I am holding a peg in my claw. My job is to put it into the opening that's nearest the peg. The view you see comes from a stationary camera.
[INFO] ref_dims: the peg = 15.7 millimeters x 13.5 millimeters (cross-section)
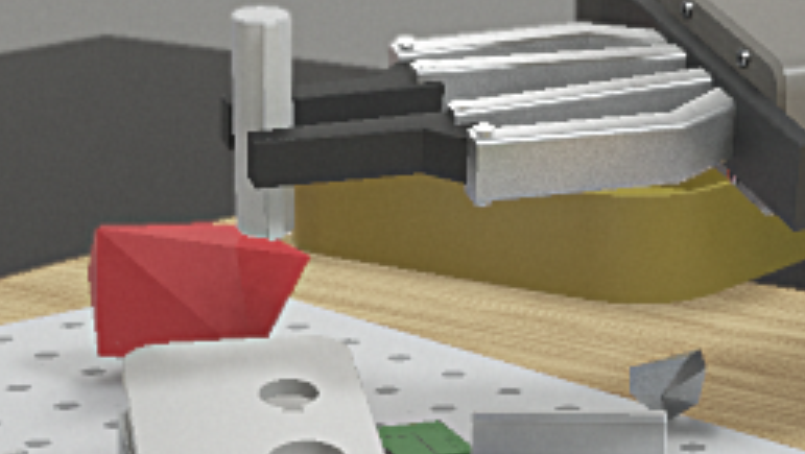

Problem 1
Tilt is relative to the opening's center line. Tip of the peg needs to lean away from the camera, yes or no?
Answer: Yes
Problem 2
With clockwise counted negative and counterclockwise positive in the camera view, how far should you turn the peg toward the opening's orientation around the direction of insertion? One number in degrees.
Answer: -9.1°
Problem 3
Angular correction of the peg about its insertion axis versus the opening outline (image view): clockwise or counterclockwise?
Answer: clockwise
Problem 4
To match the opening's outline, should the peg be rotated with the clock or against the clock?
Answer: with
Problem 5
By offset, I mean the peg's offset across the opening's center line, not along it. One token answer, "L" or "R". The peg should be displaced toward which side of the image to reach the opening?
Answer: R
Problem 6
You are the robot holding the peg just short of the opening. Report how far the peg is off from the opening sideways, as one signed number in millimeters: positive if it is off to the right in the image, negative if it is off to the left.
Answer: -5.2 mm
